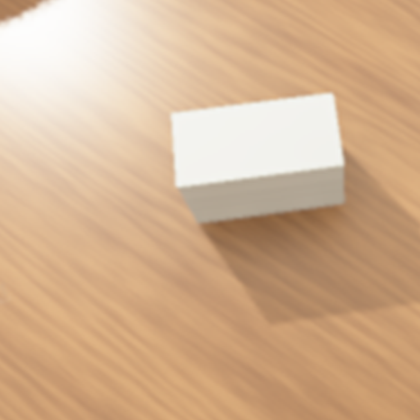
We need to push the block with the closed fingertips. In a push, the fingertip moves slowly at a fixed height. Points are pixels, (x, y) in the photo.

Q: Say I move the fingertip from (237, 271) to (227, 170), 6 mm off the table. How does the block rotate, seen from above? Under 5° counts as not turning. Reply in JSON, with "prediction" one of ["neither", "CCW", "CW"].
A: {"prediction": "CW"}

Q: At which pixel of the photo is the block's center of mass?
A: (262, 160)
